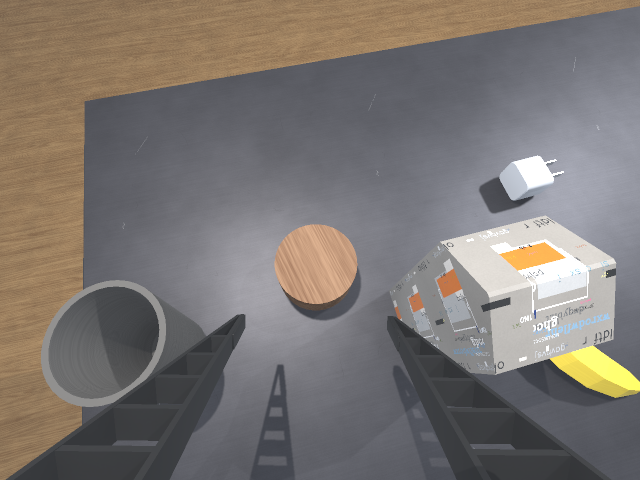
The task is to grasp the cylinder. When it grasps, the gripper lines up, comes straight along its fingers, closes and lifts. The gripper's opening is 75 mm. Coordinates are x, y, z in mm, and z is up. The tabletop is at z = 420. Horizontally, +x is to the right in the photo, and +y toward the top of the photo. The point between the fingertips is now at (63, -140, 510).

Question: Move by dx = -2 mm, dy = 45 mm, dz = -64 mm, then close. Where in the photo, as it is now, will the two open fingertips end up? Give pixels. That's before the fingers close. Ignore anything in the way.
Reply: (265, 269) and (363, 271)

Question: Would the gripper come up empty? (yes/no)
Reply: no

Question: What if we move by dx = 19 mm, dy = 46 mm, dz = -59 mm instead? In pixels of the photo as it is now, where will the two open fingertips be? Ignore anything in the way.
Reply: (291, 267) and (391, 268)

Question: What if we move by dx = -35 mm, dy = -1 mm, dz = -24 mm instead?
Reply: (194, 326) and (319, 328)

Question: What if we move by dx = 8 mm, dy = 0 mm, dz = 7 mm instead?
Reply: (259, 320) and (406, 321)
